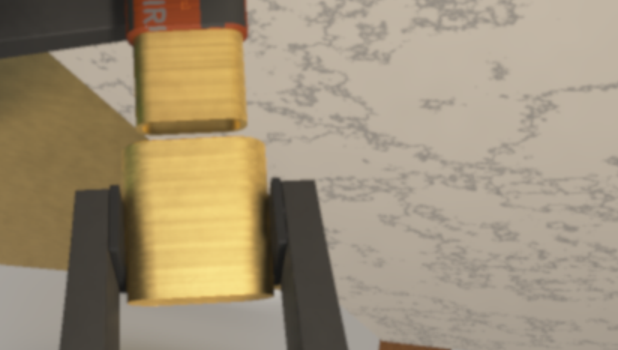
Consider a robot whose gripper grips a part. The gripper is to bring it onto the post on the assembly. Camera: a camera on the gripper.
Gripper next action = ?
It's lined up and straight, so slide it straight on.

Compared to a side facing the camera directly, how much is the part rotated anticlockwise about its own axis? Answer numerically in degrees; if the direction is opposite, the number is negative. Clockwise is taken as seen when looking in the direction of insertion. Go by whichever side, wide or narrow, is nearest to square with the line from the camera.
0.0

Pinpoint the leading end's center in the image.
(193, 149)

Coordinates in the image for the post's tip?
(191, 127)

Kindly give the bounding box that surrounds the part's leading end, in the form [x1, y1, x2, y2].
[121, 135, 264, 162]

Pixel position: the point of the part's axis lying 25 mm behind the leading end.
(199, 277)

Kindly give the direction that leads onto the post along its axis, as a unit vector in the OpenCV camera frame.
[-0.05, -0.99, 0.12]

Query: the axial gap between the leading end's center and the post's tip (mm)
4 mm

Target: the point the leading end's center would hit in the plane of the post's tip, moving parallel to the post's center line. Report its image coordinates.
(192, 127)
